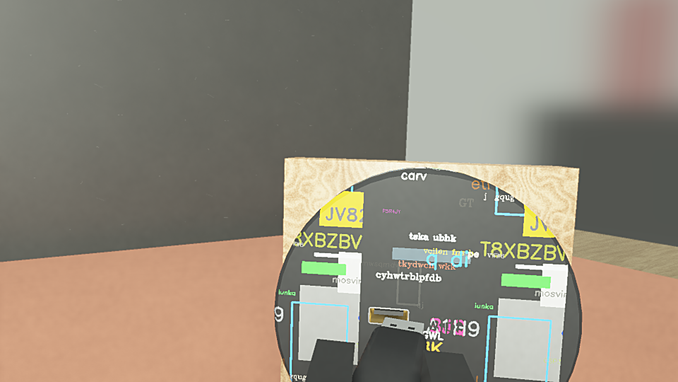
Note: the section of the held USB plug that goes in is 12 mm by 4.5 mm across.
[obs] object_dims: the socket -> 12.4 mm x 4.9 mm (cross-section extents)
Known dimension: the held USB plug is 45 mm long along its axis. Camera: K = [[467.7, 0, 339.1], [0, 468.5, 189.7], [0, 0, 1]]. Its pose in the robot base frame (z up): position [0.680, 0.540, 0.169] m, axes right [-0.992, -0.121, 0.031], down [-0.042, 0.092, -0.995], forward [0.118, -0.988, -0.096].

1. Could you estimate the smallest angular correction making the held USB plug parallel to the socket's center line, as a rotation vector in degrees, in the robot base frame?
[0, 0, 7]

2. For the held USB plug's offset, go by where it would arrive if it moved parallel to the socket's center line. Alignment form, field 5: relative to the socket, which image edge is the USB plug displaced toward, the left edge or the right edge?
Right edge

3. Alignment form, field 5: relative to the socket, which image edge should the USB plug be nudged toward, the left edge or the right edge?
Left edge

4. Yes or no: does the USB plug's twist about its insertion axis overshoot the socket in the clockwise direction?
Yes

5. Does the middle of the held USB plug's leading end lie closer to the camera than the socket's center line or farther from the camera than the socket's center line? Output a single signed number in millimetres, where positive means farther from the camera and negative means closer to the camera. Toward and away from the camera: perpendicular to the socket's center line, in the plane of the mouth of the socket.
-0.5

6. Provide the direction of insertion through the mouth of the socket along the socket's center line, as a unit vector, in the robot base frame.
[0.00, -1.00, 0.00]

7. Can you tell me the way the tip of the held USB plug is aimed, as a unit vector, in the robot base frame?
[-0.13, -0.99, 0.00]

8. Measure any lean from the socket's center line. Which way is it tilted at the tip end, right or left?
right

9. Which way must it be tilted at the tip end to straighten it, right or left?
left

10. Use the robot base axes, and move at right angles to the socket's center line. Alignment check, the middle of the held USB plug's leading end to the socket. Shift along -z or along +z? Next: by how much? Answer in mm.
0.7 mm -z
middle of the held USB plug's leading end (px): (403, 327)
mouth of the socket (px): (388, 316)
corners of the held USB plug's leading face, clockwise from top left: (385, 316), (424, 323), (423, 337), (383, 330)
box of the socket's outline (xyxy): [369, 307, 408, 325]
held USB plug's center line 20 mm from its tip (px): (395, 355)
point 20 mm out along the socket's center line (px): (387, 341)
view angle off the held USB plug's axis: 22 degrees
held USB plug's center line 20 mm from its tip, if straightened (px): (404, 356)
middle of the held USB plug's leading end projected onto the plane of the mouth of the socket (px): (403, 315)
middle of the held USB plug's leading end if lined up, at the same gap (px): (387, 327)
